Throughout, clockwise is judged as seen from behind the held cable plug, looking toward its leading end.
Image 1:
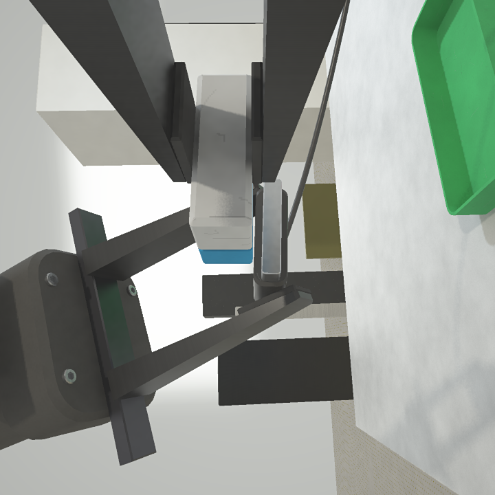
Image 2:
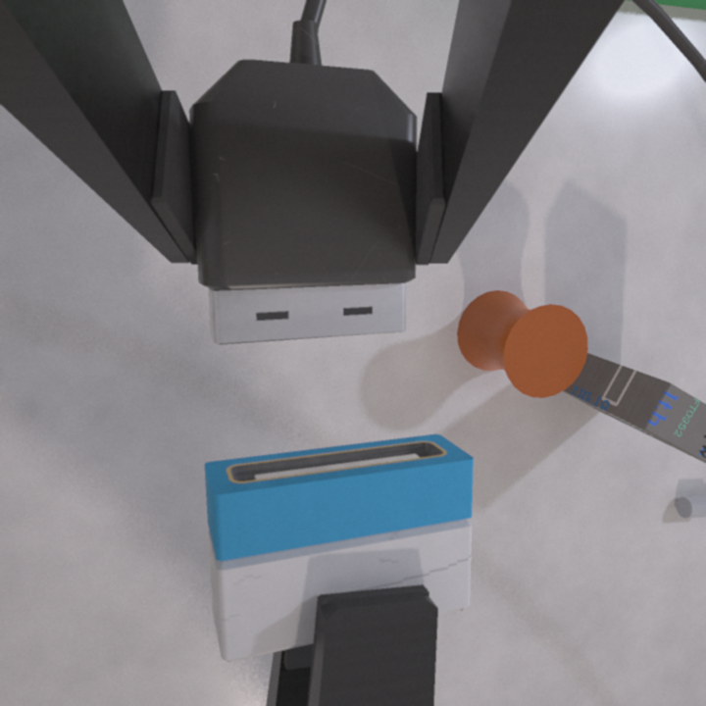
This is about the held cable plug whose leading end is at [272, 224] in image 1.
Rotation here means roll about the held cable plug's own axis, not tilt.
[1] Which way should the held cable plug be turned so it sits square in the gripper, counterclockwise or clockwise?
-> Clockwise
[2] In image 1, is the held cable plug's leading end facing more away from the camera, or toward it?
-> Toward
